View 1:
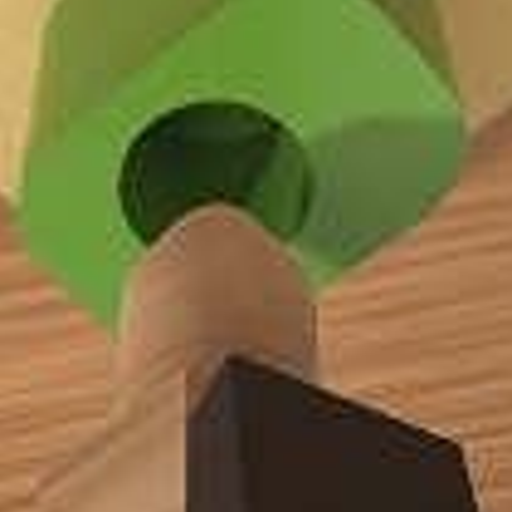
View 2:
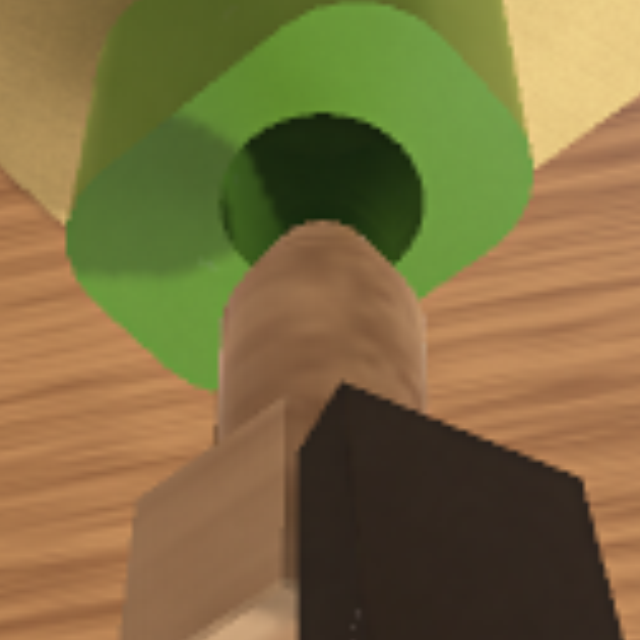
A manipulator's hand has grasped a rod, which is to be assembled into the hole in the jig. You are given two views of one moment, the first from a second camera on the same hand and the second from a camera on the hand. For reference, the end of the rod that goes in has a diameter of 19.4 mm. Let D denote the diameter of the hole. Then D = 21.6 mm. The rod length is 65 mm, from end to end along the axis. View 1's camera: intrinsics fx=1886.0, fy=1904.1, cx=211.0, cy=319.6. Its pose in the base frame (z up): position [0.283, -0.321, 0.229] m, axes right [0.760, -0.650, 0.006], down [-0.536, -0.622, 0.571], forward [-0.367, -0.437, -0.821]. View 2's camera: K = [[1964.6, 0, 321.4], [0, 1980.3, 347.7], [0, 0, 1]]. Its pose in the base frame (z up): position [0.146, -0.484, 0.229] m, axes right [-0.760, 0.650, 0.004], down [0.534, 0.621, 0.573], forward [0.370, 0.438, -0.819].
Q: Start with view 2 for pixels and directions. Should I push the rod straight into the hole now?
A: Yes. It's lined up and straight, so push it straight in.
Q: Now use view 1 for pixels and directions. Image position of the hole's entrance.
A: [216, 188]
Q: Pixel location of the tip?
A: [217, 246]
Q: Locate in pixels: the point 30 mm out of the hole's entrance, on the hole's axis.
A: [218, 349]
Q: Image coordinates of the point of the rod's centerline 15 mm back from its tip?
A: [218, 329]
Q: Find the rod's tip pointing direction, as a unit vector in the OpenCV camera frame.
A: [-0.01, -0.57, 0.82]
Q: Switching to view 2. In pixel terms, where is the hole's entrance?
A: [322, 205]
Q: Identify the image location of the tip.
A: [322, 265]
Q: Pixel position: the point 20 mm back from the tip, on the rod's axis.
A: [323, 384]
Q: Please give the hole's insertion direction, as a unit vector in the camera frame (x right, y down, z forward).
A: [0.00, -0.57, 0.82]
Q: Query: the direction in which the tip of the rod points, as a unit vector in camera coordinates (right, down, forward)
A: [0.00, -0.58, 0.82]
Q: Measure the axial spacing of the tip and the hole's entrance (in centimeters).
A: 1.17 cm
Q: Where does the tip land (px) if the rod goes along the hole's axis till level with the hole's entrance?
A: [321, 204]
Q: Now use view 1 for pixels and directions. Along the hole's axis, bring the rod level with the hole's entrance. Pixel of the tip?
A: [216, 188]
